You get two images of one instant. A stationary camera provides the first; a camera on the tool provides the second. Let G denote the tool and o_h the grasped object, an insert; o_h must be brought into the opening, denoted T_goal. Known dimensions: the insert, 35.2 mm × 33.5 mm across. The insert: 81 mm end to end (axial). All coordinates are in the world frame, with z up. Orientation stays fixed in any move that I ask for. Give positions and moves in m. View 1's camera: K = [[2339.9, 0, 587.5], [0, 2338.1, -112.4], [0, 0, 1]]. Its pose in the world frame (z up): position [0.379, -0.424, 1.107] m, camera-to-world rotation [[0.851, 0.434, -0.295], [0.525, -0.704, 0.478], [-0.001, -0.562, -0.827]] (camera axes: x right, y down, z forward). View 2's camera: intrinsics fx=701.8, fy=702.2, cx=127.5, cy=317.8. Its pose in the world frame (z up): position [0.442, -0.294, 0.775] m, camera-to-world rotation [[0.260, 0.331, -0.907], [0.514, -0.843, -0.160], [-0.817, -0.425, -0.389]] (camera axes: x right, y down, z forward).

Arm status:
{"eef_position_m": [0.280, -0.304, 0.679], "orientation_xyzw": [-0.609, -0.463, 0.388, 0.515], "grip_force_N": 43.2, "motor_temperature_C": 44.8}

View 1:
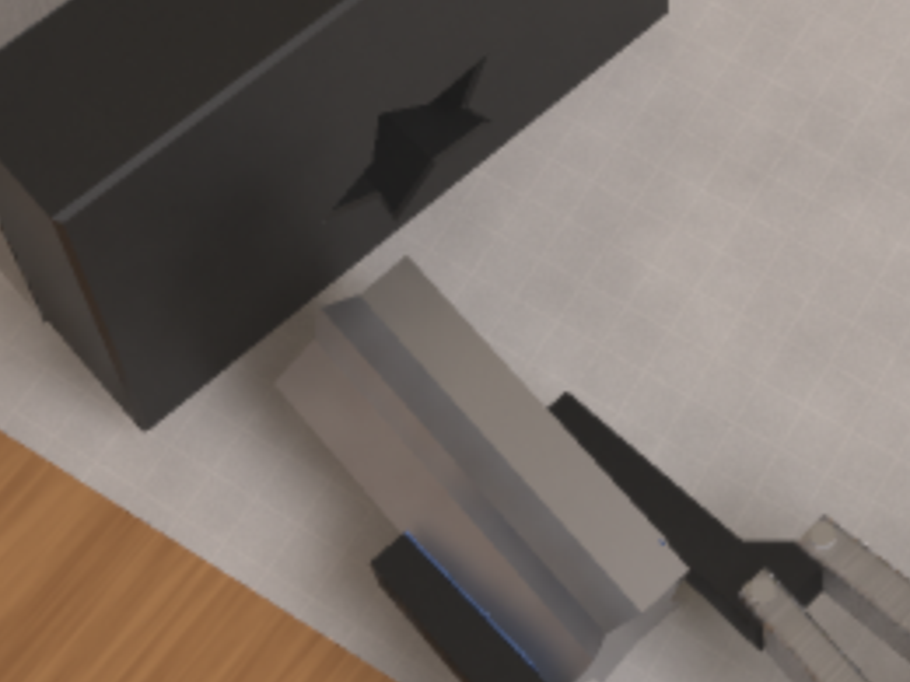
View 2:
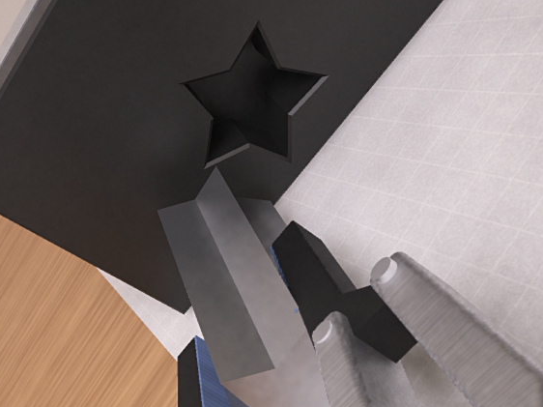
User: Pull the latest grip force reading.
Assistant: 43.2 N
